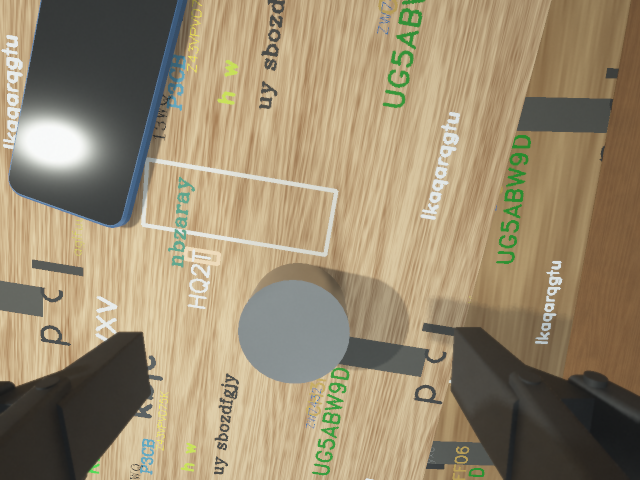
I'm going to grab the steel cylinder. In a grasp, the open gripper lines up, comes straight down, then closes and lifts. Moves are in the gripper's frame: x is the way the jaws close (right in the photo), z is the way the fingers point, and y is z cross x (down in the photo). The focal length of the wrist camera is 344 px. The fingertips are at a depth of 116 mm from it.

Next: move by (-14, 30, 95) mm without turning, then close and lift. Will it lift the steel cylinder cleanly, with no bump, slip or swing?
Yes
